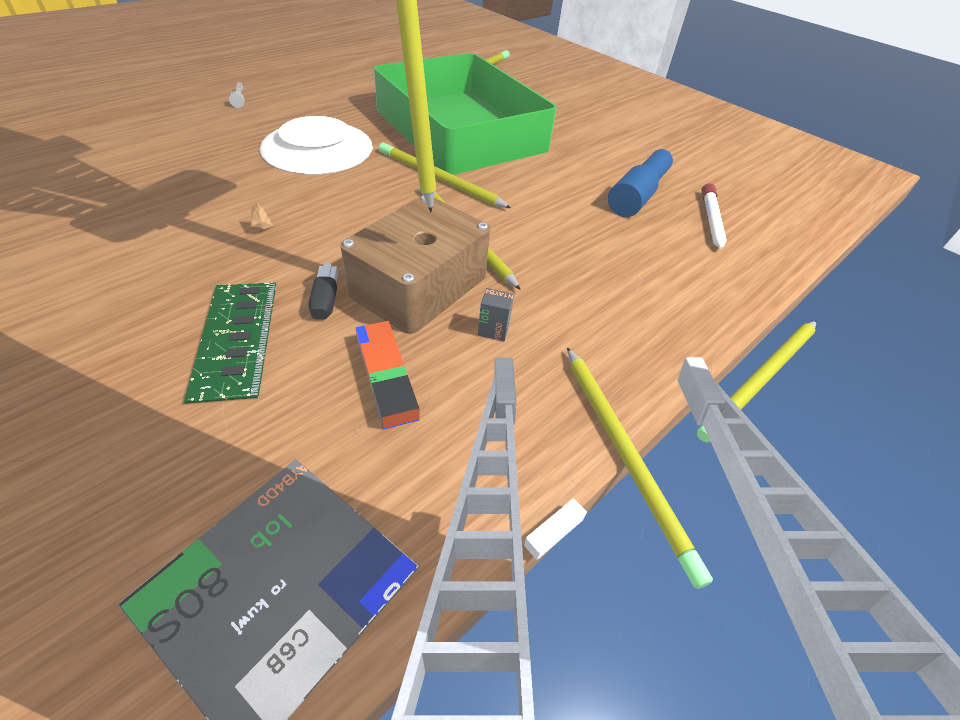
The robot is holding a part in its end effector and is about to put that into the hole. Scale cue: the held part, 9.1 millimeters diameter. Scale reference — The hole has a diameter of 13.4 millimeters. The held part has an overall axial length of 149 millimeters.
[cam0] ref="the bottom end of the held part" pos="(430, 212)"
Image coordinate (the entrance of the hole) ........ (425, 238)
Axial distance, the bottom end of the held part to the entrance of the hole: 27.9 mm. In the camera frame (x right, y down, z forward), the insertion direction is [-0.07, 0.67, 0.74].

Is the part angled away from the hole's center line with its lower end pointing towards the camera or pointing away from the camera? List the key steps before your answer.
Lower end at (430, 212)
50 mm back along its center line: (420, 121)
If it were straight, that would be at (430, 125)
The difference has a component of 5.2 px away from the camera
At about 0.85 px/mm, that's 5.2 / 0.85 = 6.1 mm
Its back end leans asin(6.1 / 50) = 7° that way, so its lower end points towards the camera
=> towards
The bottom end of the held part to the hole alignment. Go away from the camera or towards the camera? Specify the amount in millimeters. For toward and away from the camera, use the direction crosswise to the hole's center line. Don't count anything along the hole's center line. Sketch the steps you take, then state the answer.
Lower end at (430, 212), hole at (425, 238)
Gap along the axis ≈ 27.9 mm
Pushed straight in, it lands at (430, 251)
Its miss has a component of 13.4 px towards the camera
Scale that way ≈ 0.94 px/mm
Offset = 13.4 / 0.94 = 14.3 mm
=> away, 14.3 mm
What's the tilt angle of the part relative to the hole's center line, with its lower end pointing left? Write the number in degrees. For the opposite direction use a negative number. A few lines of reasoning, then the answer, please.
Lower end at (430, 212)
50 mm back along its center line: (420, 121)
If it were straight, that would be at (430, 125)
The difference has a component of 10.3 px left
At about 1.96 px/mm, that's 10.3 / 1.96 = 5.3 mm
Its back end leans asin(5.3 / 50) = 6° that way, so its lower end points right
=> -6
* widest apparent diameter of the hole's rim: 21 px
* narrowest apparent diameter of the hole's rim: 12 px
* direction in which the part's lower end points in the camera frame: [0.04, 0.75, 0.66]
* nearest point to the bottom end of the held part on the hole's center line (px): (424, 198)
